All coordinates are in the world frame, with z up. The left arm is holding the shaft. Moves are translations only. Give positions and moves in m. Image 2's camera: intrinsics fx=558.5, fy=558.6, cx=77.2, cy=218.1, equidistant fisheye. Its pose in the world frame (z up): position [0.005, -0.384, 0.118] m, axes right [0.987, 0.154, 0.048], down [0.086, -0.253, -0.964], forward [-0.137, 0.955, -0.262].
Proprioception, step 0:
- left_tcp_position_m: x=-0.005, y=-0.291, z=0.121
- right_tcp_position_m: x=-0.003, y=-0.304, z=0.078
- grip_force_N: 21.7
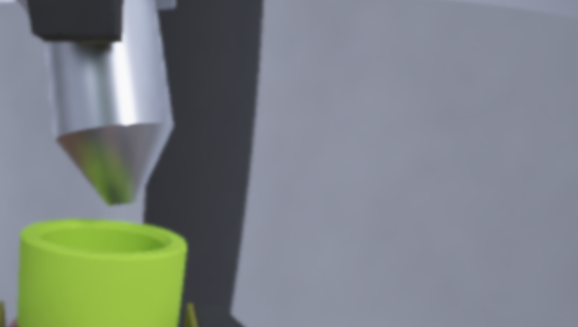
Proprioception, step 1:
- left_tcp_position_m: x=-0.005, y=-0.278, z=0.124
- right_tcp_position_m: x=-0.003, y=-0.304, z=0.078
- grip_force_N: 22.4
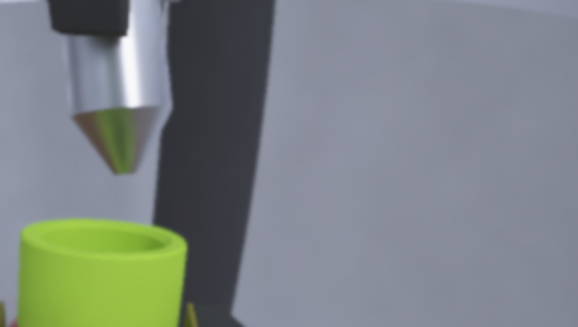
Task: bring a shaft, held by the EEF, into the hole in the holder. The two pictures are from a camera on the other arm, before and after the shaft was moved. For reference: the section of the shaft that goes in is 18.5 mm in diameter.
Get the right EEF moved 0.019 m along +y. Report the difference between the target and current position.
x=0.000, y=0.019, z=0.000
